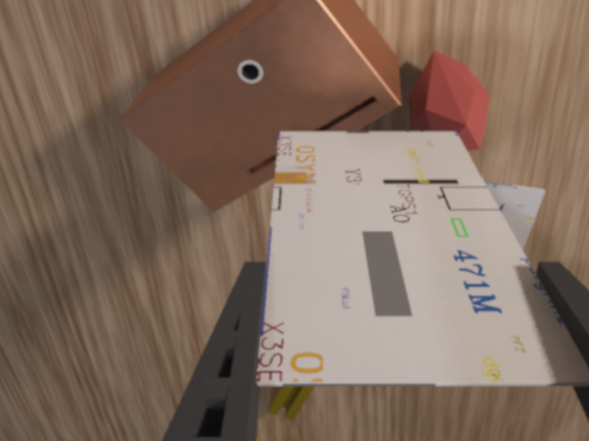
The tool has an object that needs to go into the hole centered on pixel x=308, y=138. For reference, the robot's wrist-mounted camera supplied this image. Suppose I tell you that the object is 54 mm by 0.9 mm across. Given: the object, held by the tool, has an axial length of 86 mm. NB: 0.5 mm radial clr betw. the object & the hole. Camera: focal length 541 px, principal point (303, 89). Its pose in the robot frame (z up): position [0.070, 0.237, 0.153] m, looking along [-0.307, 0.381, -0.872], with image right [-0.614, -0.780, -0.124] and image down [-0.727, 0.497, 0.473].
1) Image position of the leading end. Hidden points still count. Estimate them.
(367, 132)

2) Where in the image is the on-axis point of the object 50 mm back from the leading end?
(392, 238)

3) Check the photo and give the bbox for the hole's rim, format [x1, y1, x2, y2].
[249, 98, 375, 174]

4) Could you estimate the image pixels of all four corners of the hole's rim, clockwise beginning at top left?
(249, 171), (371, 98), (375, 102), (252, 174)

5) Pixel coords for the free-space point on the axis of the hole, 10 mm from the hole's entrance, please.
(305, 155)

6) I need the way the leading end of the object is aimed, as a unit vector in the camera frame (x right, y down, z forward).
[0.00, -0.39, 0.92]

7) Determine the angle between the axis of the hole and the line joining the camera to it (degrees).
34°

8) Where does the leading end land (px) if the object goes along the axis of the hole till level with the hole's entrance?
(368, 106)

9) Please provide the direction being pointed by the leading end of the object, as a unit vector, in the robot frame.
[0.00, 0.15, -0.99]

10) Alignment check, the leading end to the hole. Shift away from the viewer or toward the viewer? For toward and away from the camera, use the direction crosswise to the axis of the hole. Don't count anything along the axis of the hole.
Away

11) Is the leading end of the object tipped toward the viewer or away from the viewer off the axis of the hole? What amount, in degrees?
Away, 6°

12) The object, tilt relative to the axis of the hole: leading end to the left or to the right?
Left

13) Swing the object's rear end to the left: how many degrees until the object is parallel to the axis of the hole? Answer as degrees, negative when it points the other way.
7

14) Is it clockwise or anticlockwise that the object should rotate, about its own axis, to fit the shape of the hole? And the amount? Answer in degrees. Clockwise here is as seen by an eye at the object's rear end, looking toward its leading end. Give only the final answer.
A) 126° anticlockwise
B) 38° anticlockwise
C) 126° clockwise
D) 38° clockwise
B

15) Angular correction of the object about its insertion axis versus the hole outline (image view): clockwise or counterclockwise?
counterclockwise

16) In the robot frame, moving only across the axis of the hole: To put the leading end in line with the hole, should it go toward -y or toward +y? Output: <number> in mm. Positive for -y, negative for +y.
-24

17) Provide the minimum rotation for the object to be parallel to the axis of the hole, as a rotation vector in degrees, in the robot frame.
[-9, 0, 0]

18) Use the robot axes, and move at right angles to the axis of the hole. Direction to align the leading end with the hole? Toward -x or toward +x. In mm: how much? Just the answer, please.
+x, 1 mm
